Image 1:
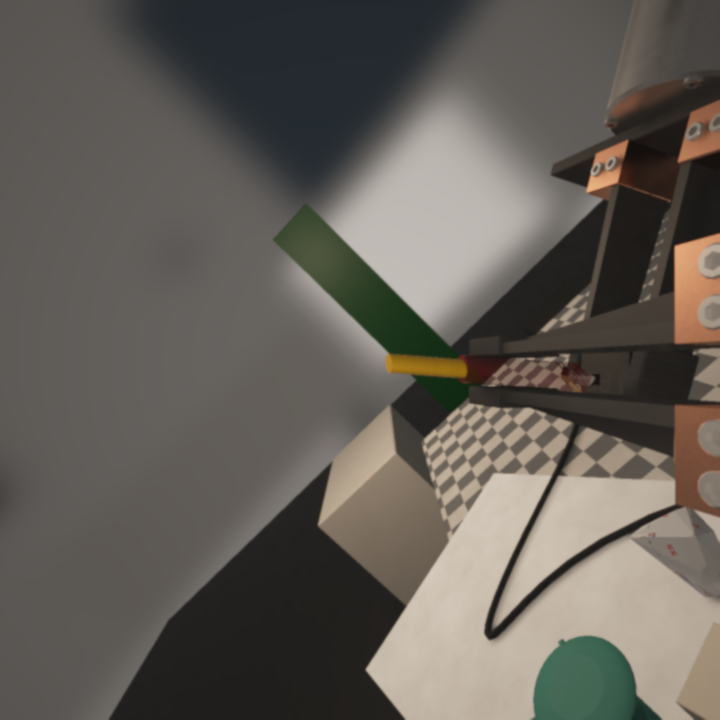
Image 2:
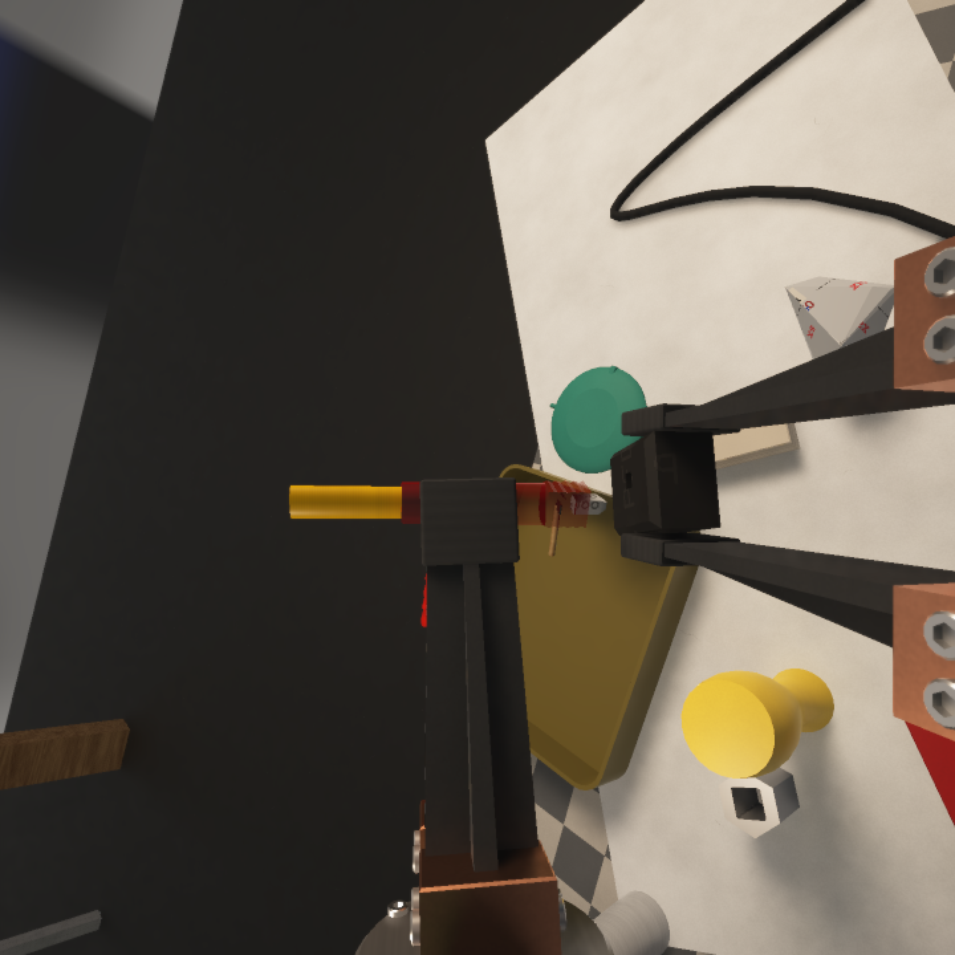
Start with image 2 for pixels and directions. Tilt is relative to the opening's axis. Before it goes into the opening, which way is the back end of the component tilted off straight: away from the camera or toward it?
The back end is tilted 2° toward the camera.
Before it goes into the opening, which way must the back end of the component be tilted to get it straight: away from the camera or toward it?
The back end must be tilted 2° away from the camera.
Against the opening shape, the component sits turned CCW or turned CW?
CW
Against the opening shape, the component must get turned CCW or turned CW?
CCW
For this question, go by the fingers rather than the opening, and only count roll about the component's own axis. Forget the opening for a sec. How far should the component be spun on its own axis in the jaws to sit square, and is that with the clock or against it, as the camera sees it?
31 degrees against the clock
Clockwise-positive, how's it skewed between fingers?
+31°
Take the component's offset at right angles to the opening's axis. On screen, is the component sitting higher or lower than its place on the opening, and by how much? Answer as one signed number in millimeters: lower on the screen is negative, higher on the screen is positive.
-6 mm
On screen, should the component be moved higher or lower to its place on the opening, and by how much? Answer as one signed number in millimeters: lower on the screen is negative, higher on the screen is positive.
+6 mm
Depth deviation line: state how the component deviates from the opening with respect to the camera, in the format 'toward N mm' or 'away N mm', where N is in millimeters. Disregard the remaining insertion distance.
toward 1 mm
